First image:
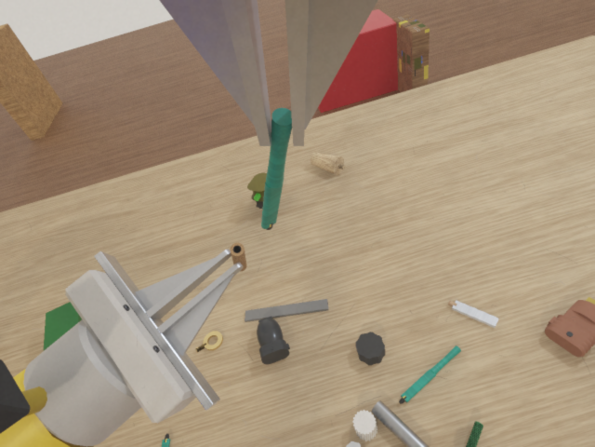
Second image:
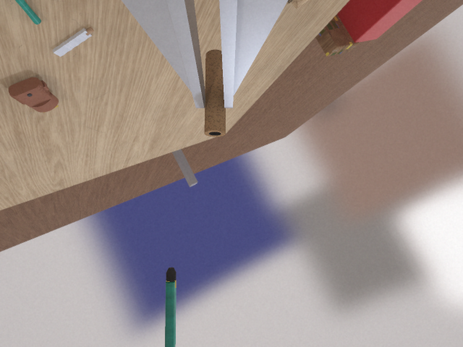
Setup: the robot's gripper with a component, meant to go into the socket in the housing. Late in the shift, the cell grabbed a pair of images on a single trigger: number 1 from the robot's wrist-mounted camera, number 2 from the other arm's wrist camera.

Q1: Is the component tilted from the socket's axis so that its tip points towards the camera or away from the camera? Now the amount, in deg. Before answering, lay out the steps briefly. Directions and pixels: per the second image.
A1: Tip at [171, 267]
30 mm back along its center line: [170, 336]
If it were straight, that would be at [168, 338]
The difference has a component of 1.8 px away from the camera
At about 0.86 px/mm, that's 1.8 / 0.86 = 2.1 mm
Its rear end leans asin(2.1 / 30) = 4° that way, so its tip points towards the camera
=> Towards, 4 degrees
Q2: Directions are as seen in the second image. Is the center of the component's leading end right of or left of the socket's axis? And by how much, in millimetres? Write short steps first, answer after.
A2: Tip at [171, 267], socket at [214, 133]
Gap along the axis ≈ 60.5 mm
Pushed straight in, it lands at [175, 140]
Its miss has a component of 39.2 px left
Scale that way ≈ 2.12 px/mm
Offset = 39.2 / 2.12 = 18.5 mm
=> Left, 18.5 mm
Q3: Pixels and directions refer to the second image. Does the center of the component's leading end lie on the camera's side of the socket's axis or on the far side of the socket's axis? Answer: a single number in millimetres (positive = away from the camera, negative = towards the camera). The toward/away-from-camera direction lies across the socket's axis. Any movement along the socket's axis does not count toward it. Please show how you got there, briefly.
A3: The second image: tip at [171, 267], socket at [214, 133]
The first image: tip at [268, 227], socket at [237, 249]
Let g be the gap along the axis, d the offset away from the second image's camera, and s the offset to the right in the second image
s ≈ -18.5 mm
In the second image it looks 61.1 mm out along the axis: 0.95 g + 0.3 d + 0.02 s = 61.1
In the first image it looks 18.3 mm across the axis (right is positive): 0.94 d - 0.34 s = 18.3
Solving: g = 60.7 mm, d = 12.8 mm
=> 12.8
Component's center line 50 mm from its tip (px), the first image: [275, 177]
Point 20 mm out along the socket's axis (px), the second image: [214, 176]
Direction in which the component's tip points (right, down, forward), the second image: [-0.01, -0.99, 0.10]
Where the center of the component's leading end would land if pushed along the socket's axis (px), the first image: [267, 261]
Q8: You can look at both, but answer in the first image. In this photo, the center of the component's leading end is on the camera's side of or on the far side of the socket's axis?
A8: Camera's side
